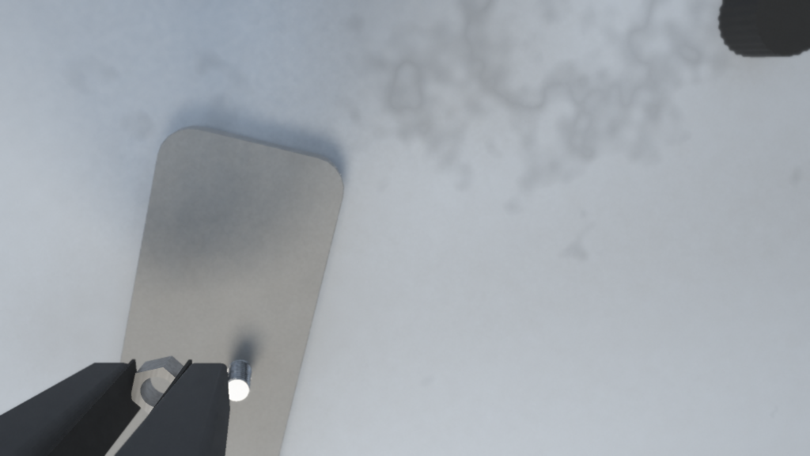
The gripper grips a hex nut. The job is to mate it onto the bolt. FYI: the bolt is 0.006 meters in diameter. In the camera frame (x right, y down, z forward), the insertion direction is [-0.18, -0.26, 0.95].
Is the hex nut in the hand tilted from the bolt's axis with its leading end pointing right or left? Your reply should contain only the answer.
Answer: right
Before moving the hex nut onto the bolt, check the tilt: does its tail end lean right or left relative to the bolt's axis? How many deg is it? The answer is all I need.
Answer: 9° left
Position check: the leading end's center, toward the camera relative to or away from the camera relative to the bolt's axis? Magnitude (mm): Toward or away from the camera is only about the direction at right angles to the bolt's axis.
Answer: 9.2 mm toward
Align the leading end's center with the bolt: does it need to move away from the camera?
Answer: yes
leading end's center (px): [167, 379]
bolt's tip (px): [236, 390]
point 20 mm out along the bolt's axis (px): [229, 439]
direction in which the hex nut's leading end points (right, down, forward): [-0.01, -0.26, 0.97]
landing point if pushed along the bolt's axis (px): [180, 342]
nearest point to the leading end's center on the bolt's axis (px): [230, 431]
